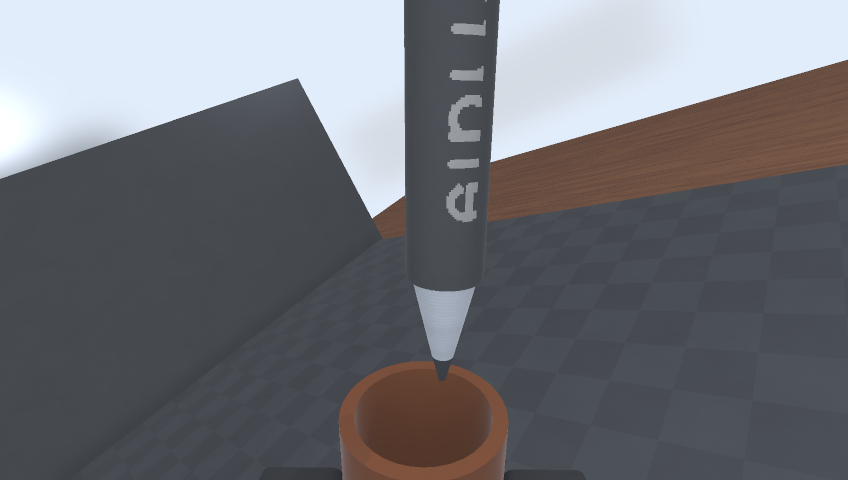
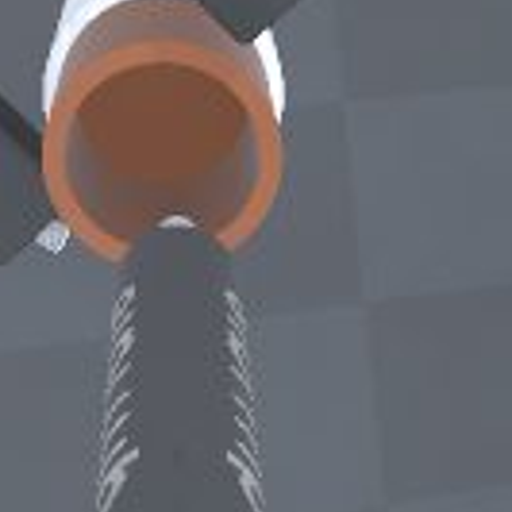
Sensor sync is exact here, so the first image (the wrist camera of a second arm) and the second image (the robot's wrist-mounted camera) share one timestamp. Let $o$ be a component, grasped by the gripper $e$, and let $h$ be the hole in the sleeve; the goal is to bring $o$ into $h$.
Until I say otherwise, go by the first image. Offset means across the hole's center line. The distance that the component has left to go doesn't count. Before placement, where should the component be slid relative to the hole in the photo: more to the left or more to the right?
It should be slid more to the left.

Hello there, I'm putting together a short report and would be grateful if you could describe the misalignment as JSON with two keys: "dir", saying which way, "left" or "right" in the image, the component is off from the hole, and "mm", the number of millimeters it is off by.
{"dir": "right", "mm": 2}

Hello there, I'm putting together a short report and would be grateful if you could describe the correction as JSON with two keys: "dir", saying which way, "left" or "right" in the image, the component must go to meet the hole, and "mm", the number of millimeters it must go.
{"dir": "left", "mm": 2}

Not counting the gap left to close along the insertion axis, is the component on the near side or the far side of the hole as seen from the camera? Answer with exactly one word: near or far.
far

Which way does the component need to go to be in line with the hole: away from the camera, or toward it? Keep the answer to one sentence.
It needs to go toward the camera.

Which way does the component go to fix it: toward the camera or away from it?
Toward the camera, 5 mm.
